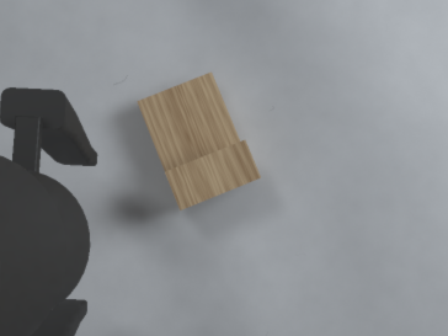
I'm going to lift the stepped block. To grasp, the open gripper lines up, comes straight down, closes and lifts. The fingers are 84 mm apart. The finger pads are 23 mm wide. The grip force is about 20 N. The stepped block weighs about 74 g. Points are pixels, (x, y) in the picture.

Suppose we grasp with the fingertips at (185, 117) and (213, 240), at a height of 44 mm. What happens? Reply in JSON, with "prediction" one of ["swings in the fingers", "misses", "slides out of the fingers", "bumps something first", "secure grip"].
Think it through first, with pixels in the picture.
Way in: clear.
Between the pads: nothing. They close 3 mm short of it.
Answer: {"prediction": "misses"}
